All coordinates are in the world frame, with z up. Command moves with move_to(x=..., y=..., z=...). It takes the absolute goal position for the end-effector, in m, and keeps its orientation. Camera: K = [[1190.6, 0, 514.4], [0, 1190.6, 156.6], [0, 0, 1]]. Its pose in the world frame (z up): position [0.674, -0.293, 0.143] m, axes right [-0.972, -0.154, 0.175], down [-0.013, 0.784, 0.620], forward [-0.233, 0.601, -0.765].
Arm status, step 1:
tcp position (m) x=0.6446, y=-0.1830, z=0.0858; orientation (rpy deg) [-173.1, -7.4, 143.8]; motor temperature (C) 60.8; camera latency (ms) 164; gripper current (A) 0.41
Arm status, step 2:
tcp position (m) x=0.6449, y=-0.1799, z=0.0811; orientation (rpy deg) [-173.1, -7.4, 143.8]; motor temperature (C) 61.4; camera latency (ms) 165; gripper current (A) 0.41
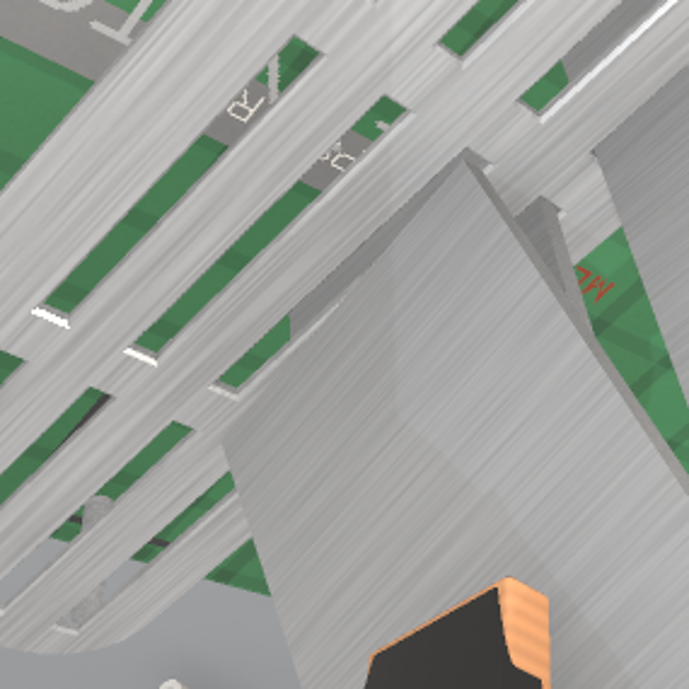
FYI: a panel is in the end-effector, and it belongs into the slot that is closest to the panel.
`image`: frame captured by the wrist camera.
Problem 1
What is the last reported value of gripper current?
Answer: 0.41 A

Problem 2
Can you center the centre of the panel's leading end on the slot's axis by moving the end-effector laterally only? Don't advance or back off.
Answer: move_to(x=0.6448, y=-0.1799, z=0.0811)

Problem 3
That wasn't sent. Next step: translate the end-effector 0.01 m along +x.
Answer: move_to(x=0.6549, y=-0.1799, z=0.0811)

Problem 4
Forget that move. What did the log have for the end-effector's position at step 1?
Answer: x=0.6446, y=-0.1830, z=0.0858
